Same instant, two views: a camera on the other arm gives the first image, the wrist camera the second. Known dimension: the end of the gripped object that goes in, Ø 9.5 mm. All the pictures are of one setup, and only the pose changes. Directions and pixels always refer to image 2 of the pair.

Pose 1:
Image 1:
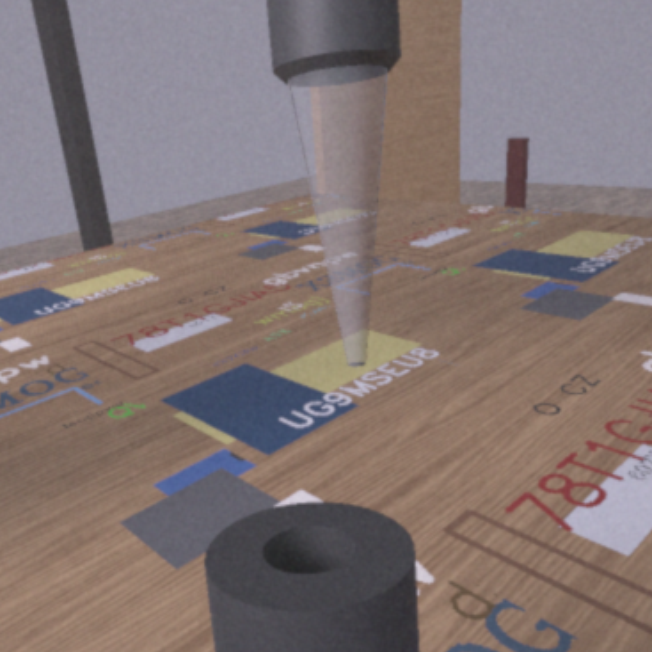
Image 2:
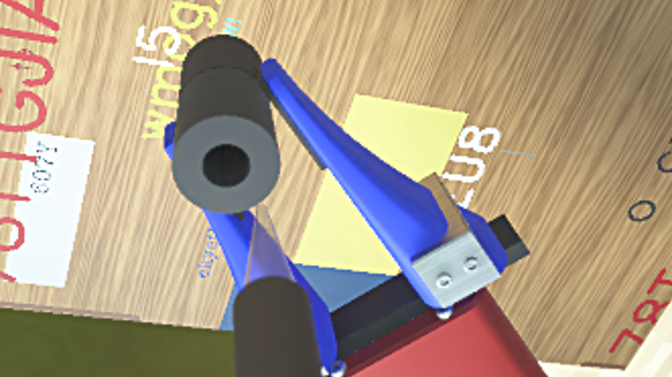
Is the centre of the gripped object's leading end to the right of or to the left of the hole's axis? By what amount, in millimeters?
6.5 mm right
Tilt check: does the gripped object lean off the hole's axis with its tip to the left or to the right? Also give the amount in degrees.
1° right
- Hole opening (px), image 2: [226, 165]
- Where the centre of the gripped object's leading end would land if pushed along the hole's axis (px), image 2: [255, 155]
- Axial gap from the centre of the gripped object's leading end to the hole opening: 21.6 mm

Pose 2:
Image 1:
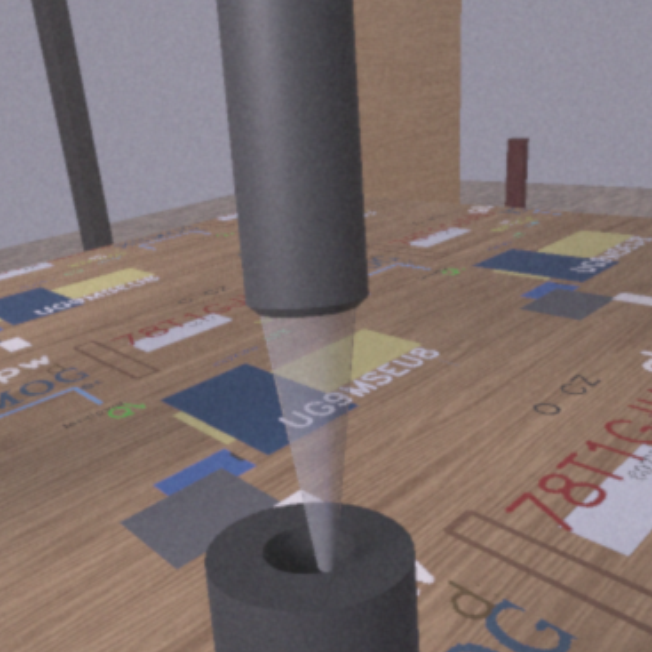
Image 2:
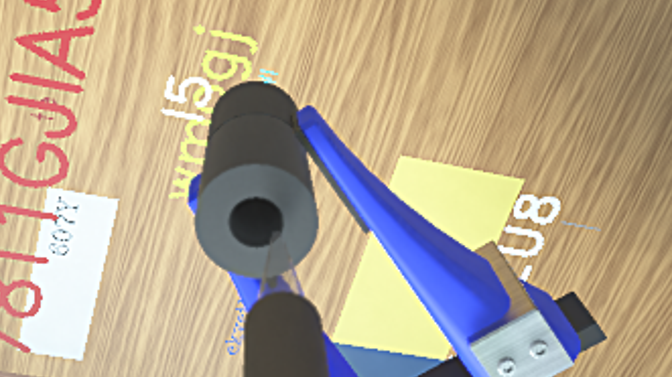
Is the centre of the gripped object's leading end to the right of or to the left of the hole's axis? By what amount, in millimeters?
3.9 mm right
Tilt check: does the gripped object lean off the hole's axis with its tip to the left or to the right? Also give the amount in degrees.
0°
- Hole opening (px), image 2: [256, 222]
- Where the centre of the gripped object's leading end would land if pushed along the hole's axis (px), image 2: [277, 235]
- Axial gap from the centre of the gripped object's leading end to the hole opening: 0.2 mm

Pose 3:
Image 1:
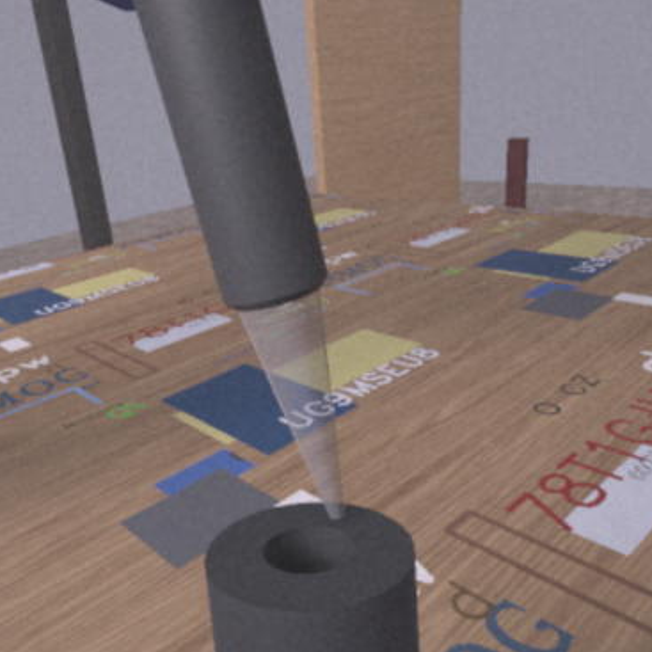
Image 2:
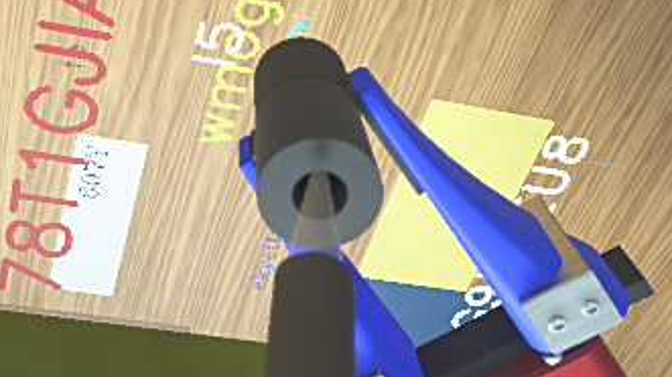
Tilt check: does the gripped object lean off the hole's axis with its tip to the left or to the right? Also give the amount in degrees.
8° right
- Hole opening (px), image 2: [319, 195]
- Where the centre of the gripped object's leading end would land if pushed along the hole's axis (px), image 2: [319, 160]
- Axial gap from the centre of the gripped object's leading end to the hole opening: 0.8 mm

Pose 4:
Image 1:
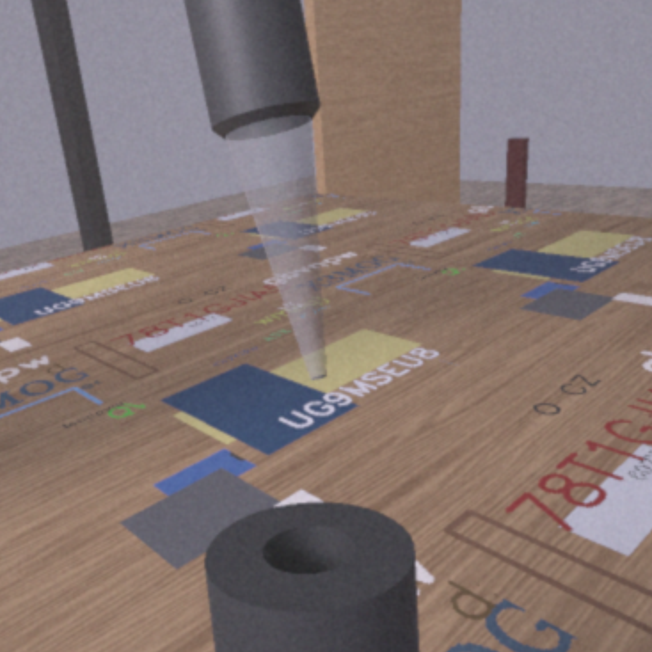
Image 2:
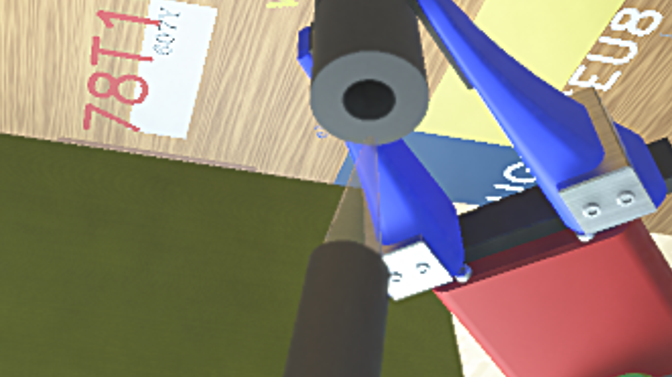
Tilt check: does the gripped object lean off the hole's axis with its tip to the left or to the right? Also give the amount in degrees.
8° right
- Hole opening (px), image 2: [368, 100]
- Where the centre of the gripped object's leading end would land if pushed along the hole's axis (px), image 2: [367, 77]
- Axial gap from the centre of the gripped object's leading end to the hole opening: 18.7 mm

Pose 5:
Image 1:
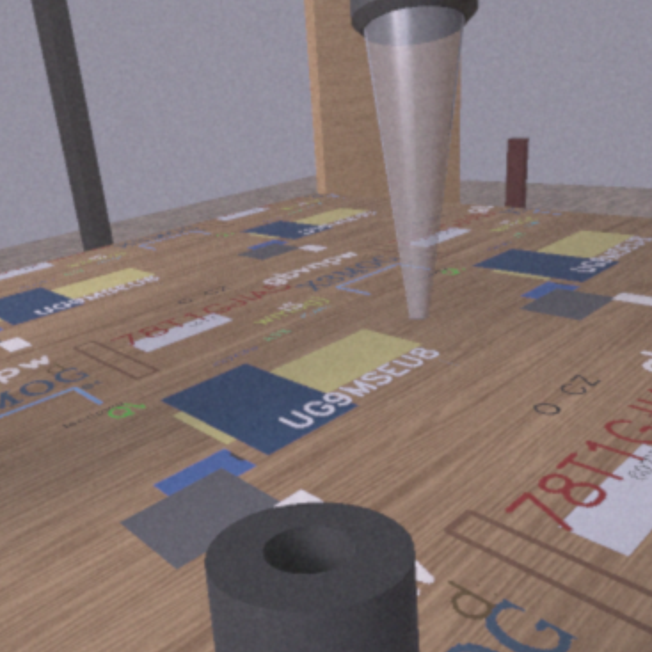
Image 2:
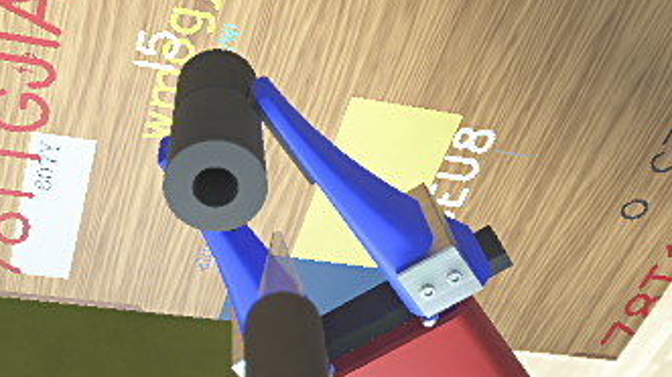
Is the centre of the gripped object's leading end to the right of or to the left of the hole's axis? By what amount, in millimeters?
12.4 mm right
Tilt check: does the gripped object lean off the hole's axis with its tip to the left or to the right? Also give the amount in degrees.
2° right
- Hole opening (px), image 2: [215, 187]
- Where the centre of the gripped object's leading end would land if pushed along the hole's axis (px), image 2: [269, 166]
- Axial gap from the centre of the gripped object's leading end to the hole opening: 26.1 mm

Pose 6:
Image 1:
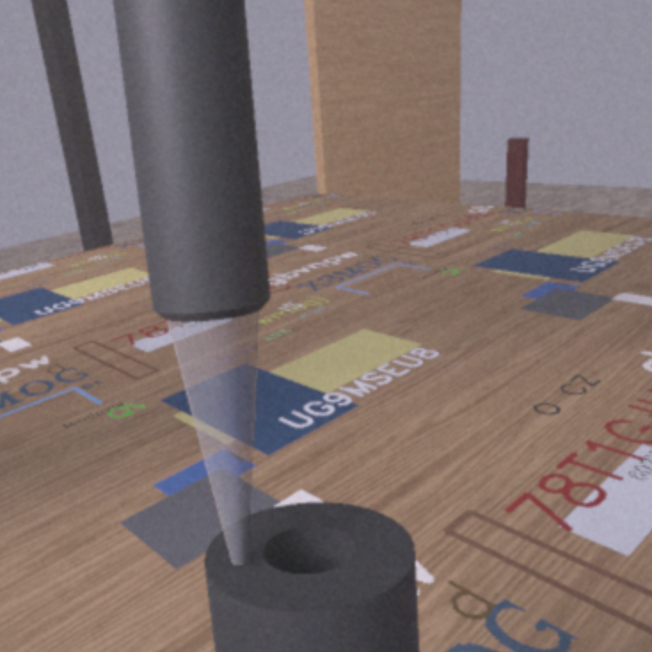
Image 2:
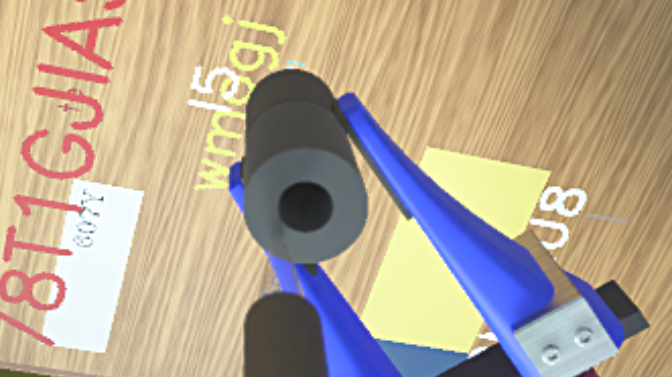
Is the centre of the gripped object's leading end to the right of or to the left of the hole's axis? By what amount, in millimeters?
6.0 mm left
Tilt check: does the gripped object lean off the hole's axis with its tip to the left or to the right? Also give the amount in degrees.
0°
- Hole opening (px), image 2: [305, 207]
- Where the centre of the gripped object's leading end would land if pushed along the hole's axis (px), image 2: [277, 235]
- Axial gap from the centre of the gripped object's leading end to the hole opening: 0.1 mm
